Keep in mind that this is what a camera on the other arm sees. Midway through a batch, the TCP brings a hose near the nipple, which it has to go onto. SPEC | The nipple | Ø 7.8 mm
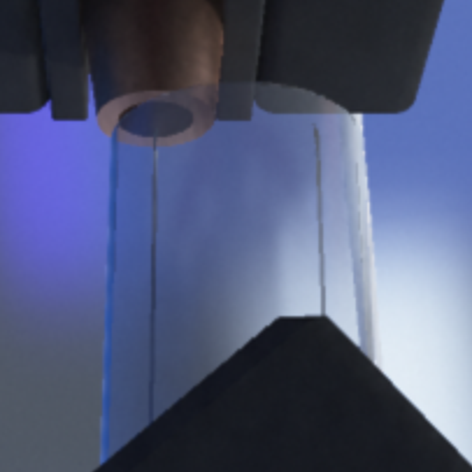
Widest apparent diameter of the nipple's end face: 118 px
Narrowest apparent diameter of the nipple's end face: 56 px
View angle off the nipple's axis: 62°
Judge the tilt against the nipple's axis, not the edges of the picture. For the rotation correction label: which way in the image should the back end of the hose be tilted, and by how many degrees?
Right, 2°
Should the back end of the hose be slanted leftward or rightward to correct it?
It should be slanted rightward.
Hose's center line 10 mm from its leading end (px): (238, 330)
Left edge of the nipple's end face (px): (96, 122)
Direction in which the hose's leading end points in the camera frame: [0.02, -0.92, 0.39]
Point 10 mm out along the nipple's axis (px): (159, 301)
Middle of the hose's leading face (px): (236, 140)
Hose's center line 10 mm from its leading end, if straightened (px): (244, 329)
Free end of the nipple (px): (155, 119)
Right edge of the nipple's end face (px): (214, 117)
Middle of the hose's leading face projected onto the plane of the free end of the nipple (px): (234, 102)
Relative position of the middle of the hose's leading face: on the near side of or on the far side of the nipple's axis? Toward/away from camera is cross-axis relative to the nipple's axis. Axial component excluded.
Near side
